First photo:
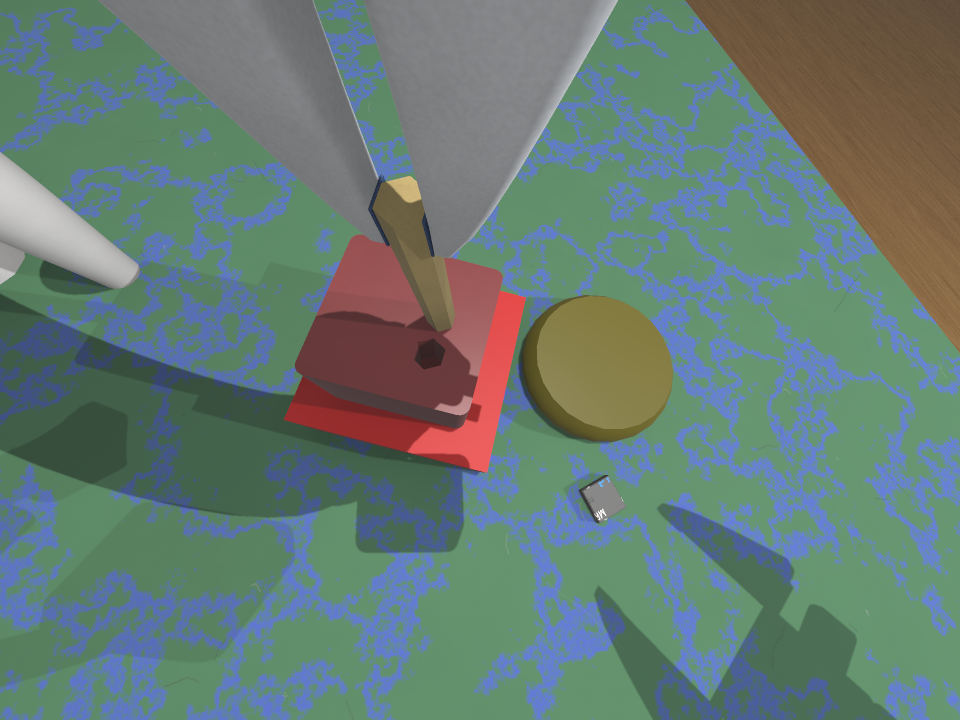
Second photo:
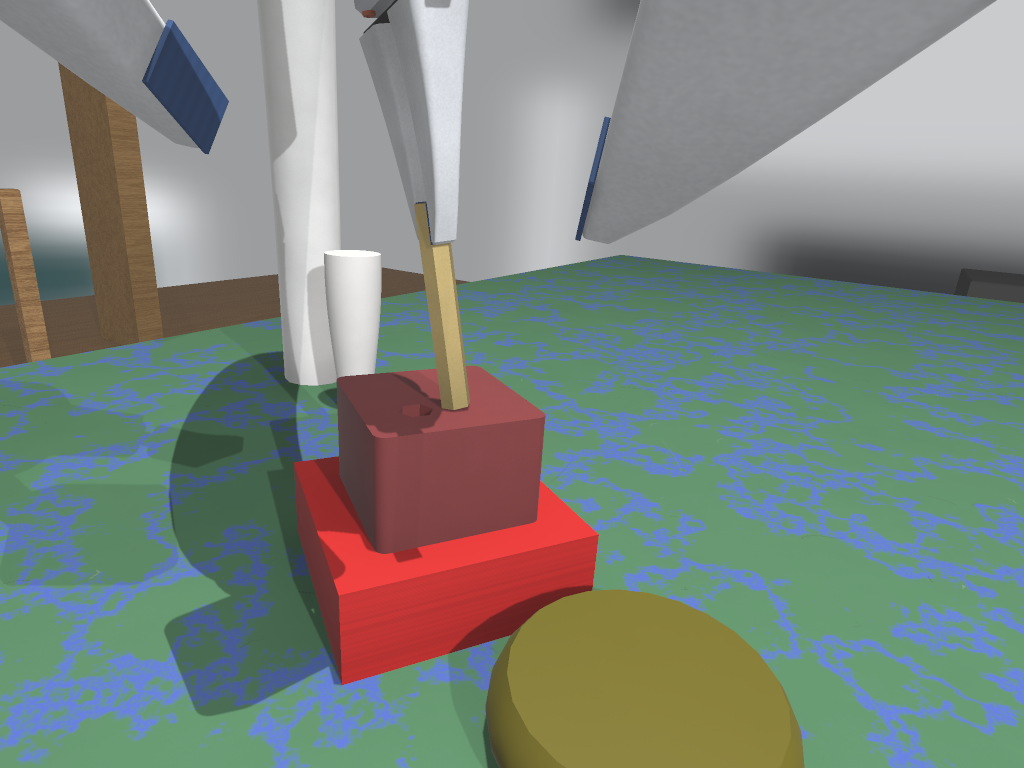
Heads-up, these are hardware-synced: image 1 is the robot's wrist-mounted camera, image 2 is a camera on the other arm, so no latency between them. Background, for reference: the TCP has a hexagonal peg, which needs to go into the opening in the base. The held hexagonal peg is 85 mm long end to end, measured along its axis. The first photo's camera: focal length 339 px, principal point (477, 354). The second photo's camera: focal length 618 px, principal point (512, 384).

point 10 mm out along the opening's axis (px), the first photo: (427, 346)
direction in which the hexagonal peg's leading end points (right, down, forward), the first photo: [0.00, 0.20, 0.98]
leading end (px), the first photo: (441, 318)
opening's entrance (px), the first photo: (428, 353)
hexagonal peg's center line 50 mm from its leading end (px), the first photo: (425, 271)
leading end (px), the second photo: (456, 404)
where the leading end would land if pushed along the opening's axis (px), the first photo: (441, 319)
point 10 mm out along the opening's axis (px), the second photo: (416, 388)

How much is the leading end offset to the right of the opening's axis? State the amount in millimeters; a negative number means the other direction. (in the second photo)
17.1

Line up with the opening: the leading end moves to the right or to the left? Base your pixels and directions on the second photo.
left
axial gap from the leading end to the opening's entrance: 1.1 mm
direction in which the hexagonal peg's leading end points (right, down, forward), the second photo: [0.09, 0.94, 0.33]
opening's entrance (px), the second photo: (416, 410)

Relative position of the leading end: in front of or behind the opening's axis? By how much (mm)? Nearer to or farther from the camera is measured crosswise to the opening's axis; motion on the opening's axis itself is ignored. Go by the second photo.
behind, 5.2 mm

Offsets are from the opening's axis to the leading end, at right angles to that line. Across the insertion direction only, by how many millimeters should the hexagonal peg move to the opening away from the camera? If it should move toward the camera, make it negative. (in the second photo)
-5.2 mm
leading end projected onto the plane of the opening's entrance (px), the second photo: (456, 406)
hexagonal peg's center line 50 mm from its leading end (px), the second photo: (441, 290)

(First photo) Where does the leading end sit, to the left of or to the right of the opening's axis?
right

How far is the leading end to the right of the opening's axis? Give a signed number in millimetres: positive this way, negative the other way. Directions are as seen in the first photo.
7.2
